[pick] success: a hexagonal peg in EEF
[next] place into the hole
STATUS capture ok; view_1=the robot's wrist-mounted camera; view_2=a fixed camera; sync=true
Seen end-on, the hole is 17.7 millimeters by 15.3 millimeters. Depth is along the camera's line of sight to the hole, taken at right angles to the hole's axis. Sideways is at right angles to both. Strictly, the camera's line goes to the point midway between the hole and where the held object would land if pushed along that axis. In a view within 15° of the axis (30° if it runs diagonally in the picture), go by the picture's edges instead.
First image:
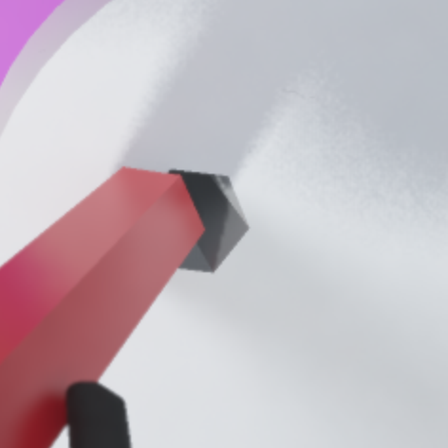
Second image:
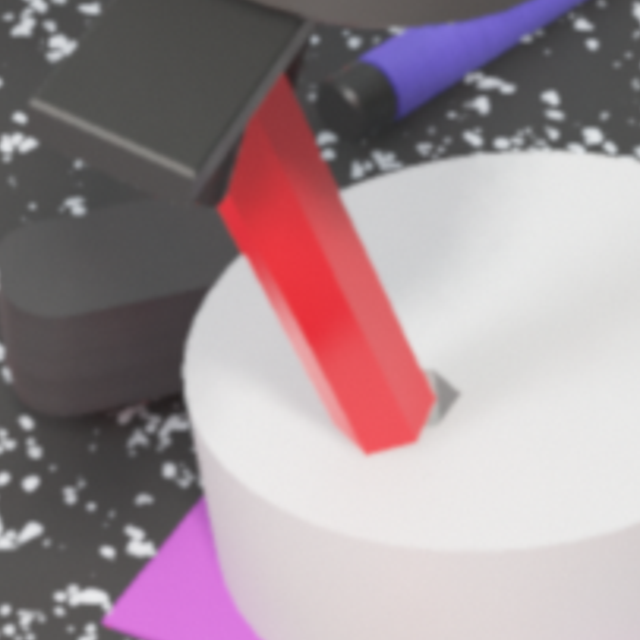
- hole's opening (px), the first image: (192, 221)
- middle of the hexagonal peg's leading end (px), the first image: (146, 220)
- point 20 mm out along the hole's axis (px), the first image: (217, 263)
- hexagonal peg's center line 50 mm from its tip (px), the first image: (49, 324)
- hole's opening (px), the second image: (409, 399)
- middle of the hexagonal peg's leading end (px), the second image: (385, 411)
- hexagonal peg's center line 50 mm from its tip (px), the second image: (298, 239)
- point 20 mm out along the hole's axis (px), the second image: (395, 303)
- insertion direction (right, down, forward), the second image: [0.11, 0.79, 0.60]
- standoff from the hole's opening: 3 mm
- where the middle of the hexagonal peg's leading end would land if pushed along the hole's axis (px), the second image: (387, 426)
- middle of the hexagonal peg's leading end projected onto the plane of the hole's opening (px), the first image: (144, 214)
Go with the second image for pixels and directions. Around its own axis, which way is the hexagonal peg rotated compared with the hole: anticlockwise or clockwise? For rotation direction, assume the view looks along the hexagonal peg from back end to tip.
anticlockwise
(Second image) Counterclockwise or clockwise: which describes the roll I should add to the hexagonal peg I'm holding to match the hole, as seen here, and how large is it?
Clockwise, 2.7°.
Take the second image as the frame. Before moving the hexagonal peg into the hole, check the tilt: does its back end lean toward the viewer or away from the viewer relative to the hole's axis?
toward
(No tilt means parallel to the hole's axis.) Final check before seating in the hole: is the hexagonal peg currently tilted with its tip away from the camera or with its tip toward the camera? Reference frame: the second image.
It is tilted with its tip 17.3° away from the camera.
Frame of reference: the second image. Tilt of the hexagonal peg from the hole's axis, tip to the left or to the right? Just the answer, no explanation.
right
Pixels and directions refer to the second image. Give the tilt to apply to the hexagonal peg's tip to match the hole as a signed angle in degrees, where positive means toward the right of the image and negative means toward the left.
-10.4°
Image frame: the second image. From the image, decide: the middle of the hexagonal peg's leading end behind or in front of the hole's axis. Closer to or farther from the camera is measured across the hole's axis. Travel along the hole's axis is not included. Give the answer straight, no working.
in front
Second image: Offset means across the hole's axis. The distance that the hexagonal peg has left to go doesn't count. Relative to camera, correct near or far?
Far
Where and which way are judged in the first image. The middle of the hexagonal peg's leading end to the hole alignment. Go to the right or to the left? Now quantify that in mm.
right, 6 mm
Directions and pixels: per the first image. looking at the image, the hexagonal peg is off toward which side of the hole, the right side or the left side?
the left side
